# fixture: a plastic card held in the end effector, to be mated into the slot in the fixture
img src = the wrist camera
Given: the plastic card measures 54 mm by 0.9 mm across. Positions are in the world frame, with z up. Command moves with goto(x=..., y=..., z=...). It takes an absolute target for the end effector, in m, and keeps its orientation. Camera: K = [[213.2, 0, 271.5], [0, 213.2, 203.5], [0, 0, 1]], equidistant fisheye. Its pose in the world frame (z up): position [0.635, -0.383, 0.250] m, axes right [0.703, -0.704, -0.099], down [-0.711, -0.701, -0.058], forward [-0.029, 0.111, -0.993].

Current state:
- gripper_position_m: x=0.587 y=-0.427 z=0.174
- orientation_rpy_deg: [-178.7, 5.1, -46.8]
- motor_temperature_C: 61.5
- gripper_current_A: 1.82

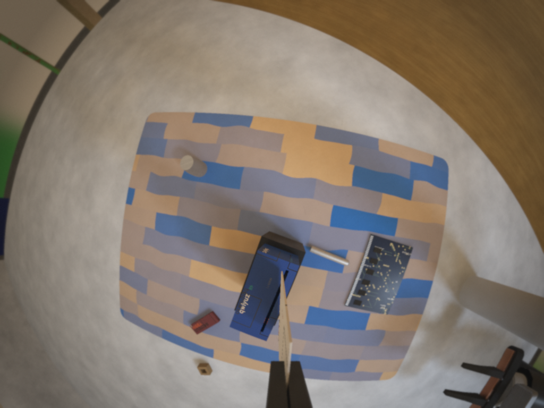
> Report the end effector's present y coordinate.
-0.427 m
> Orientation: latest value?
[-178.7, 5.1, -46.8]
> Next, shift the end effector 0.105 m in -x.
goto(x=0.482, y=-0.427, z=0.174)
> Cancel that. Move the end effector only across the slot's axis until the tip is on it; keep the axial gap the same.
goto(x=0.584, y=-0.423, z=0.174)
